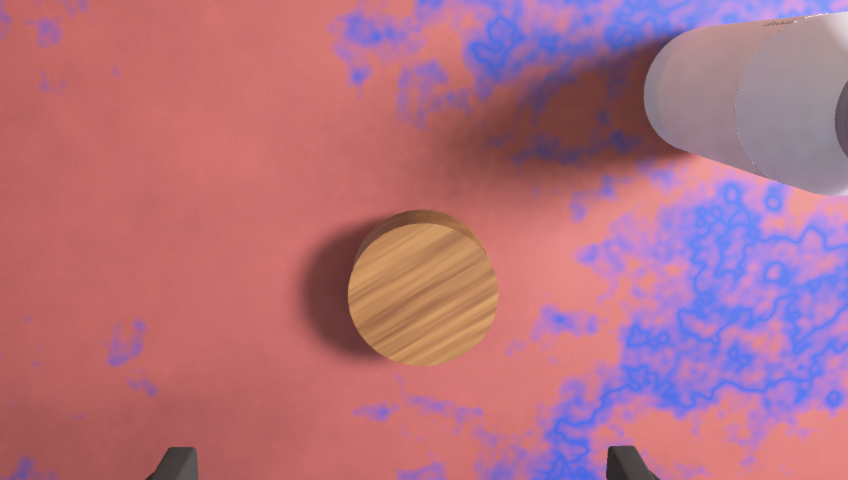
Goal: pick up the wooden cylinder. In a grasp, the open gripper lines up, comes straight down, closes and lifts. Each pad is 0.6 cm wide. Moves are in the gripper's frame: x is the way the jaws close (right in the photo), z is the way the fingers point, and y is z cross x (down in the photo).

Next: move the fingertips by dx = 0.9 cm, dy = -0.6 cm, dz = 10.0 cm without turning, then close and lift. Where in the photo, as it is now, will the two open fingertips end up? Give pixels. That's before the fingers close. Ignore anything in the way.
[299, 296] and [557, 297]

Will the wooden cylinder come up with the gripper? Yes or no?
Yes
